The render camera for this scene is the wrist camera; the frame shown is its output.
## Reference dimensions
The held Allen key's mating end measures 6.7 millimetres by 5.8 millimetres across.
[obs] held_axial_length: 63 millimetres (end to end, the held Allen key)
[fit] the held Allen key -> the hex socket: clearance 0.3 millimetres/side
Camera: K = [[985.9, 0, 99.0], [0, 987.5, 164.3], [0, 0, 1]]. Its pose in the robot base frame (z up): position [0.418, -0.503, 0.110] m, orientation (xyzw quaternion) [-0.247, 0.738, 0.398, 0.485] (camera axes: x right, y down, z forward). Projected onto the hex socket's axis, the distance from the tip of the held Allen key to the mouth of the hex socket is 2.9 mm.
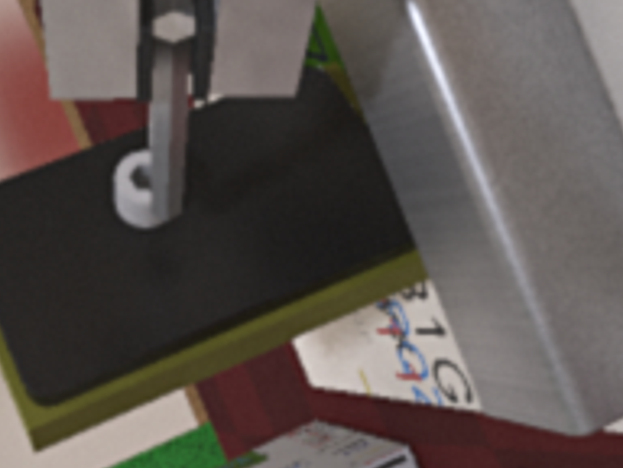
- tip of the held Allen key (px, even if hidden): (165, 206)
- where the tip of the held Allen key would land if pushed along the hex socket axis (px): (165, 214)
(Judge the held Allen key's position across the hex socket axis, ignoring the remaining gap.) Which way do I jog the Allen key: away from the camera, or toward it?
away
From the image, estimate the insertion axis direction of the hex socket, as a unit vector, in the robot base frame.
[0.00, 1.00, 0.00]
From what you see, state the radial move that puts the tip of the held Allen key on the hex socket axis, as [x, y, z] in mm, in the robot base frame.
[9.5, 0.0, -0.5]
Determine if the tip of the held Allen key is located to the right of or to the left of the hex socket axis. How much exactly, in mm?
4 mm right
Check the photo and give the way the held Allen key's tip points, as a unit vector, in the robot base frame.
[0.04, 1.00, -0.04]
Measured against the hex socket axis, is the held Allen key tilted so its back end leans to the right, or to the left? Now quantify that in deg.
1° left
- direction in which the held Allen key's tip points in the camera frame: [0.04, 0.51, 0.86]
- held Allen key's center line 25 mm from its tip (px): (168, 137)
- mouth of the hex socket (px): (146, 177)
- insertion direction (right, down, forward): [0.02, 0.56, 0.83]
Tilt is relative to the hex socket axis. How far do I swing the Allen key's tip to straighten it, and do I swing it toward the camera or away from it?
3°, toward the camera
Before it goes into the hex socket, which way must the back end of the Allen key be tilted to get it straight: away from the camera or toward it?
The back end must be tilted 3° away from the camera.
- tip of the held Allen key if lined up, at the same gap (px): (147, 169)
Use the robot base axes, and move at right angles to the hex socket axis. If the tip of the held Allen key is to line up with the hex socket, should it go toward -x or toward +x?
+x
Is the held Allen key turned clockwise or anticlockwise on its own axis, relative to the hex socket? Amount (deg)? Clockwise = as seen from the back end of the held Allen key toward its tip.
Hard to tell from this view: probably between 44° clockwise and 16° clockwise. I'd look again from closer, or from another side.
